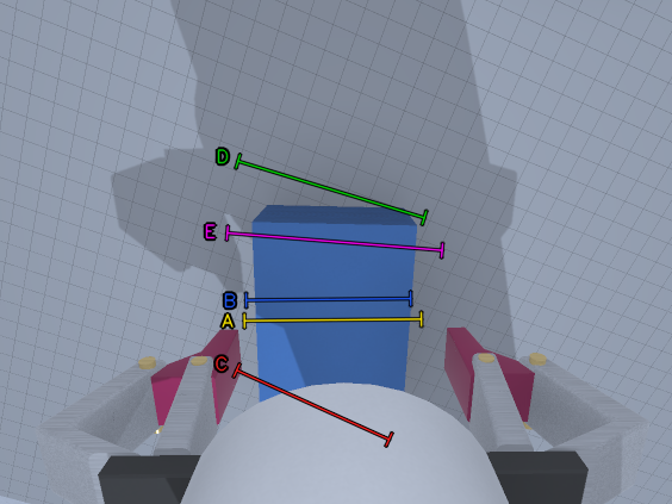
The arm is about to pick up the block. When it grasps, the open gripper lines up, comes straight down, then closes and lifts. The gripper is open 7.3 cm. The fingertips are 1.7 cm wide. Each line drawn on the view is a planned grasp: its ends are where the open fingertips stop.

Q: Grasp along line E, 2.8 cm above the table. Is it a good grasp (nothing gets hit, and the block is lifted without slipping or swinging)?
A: Yes
